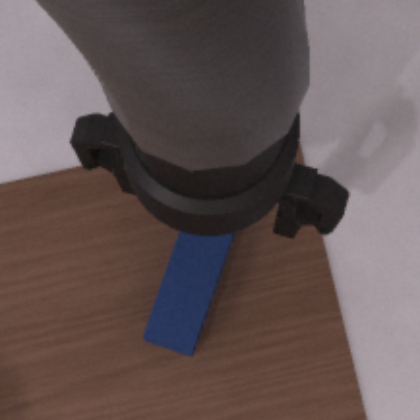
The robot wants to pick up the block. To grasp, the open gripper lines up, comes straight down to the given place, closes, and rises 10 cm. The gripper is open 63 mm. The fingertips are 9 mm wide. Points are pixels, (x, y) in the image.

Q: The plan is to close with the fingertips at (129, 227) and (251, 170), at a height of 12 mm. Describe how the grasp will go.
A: It slips out as the fingers close.
